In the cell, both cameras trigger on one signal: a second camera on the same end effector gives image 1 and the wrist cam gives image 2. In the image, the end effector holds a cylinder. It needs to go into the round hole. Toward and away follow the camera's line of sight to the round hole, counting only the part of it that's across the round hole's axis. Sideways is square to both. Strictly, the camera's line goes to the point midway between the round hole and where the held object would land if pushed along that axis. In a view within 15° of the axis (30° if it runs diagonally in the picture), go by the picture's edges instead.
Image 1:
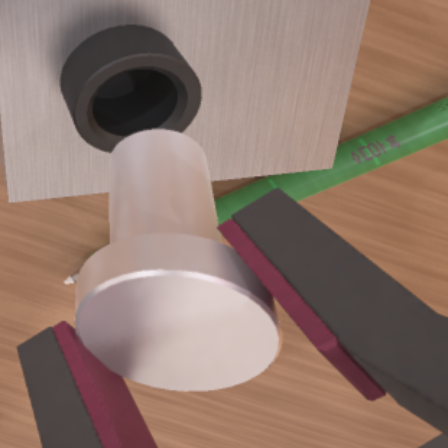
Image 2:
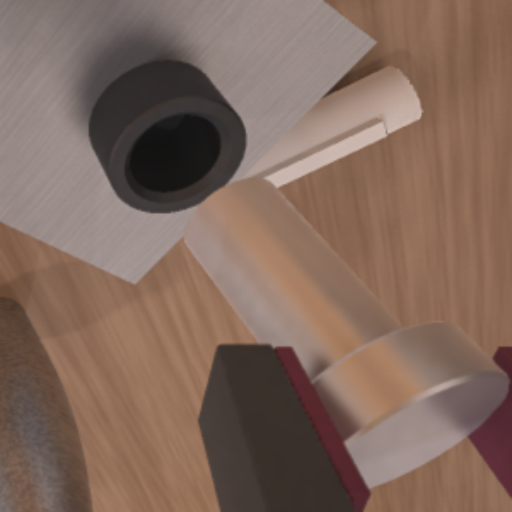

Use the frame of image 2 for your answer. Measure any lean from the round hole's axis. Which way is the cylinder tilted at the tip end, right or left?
Left
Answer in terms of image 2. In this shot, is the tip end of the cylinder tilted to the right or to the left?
It's tilted to the left.
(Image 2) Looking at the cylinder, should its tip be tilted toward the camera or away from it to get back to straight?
away
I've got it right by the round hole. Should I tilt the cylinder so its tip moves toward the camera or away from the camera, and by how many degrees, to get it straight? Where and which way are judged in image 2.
Tip away from the camera, 12°
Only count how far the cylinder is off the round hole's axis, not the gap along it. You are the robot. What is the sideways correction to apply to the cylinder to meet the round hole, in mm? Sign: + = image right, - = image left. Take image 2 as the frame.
-2 mm
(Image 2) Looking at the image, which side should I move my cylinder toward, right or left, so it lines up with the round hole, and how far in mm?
Left, 2 mm
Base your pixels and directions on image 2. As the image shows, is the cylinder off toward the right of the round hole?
Yes
